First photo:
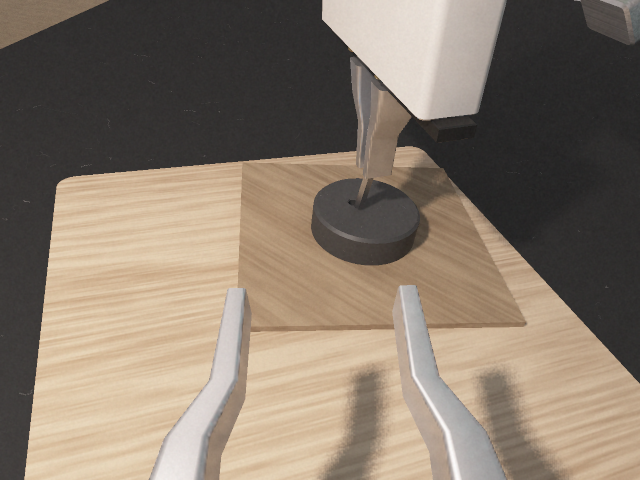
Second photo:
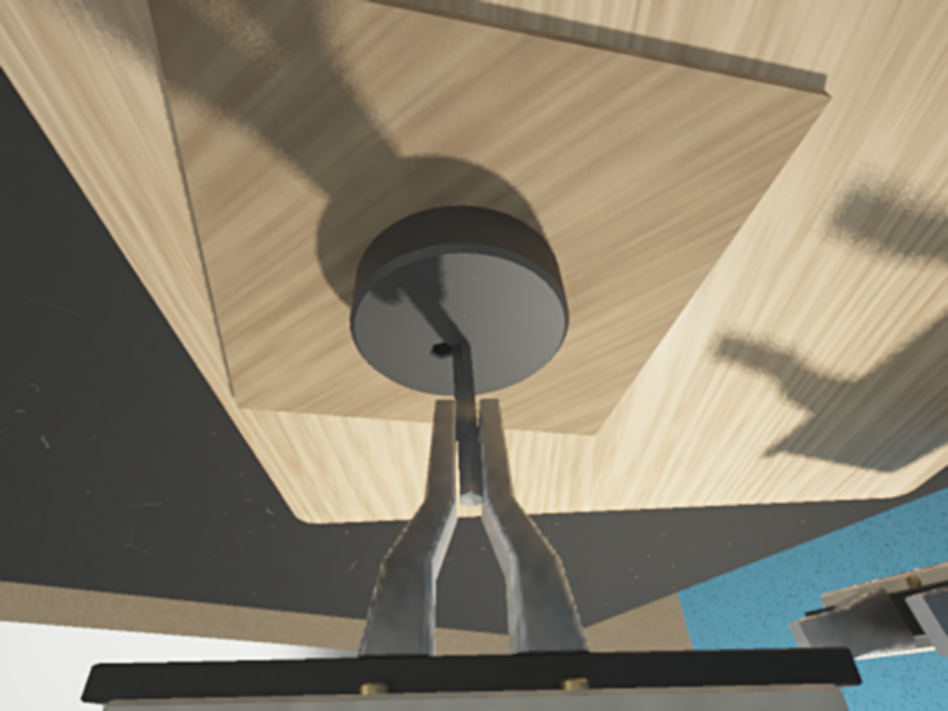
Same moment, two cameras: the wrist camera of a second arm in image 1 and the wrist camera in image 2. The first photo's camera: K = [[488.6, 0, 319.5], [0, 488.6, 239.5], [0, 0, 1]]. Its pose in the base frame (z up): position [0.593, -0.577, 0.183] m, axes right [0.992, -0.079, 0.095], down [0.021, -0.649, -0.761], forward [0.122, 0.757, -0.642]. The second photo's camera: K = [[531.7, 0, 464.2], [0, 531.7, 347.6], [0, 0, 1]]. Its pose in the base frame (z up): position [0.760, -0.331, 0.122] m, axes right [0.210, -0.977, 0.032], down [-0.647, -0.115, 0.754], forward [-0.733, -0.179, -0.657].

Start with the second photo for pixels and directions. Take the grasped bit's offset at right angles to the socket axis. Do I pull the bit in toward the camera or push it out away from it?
Push it out away from the camera, 1 mm.
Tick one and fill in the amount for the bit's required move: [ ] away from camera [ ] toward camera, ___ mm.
Away from camera, 1 mm
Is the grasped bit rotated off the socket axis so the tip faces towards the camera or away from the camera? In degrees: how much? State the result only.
away, 7°
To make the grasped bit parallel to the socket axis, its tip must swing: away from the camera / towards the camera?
towards
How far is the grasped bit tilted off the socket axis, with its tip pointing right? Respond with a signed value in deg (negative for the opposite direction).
-1
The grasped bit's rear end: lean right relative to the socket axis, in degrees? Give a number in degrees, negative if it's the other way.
1
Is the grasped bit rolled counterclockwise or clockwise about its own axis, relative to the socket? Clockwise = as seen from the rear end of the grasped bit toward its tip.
counterclockwise
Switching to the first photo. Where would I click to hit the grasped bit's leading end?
(358, 206)
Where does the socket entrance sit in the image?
(353, 202)
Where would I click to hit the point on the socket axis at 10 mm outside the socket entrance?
(356, 187)
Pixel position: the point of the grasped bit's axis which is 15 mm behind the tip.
(366, 185)
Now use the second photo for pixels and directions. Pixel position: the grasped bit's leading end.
(461, 349)
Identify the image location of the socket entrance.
(441, 350)
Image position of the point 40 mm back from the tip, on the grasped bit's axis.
(469, 465)
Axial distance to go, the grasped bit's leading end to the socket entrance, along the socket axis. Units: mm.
0 mm
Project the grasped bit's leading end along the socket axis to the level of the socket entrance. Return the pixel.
(461, 348)
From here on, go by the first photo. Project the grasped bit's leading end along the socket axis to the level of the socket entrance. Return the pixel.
(358, 207)
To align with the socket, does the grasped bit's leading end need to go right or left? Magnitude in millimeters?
left, 3 mm
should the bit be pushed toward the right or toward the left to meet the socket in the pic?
toward the left
